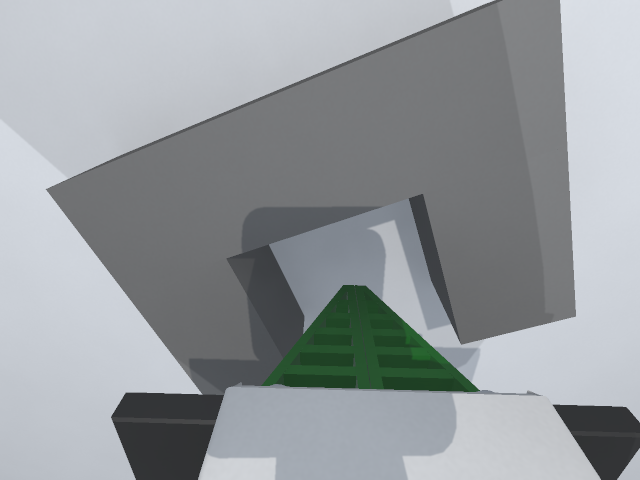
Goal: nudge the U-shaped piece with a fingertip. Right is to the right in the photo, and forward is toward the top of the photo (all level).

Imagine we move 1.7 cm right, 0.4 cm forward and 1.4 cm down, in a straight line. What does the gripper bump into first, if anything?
The U-shaped piece

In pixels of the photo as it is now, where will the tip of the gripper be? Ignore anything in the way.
(399, 259)
